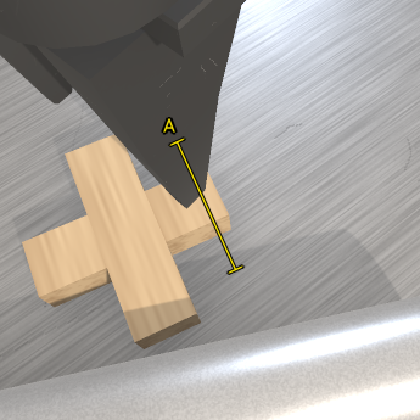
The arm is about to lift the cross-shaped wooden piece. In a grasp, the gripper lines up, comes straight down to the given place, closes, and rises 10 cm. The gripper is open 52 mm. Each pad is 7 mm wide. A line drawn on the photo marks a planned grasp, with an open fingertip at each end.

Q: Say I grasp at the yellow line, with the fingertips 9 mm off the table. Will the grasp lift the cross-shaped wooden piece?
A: Yes.
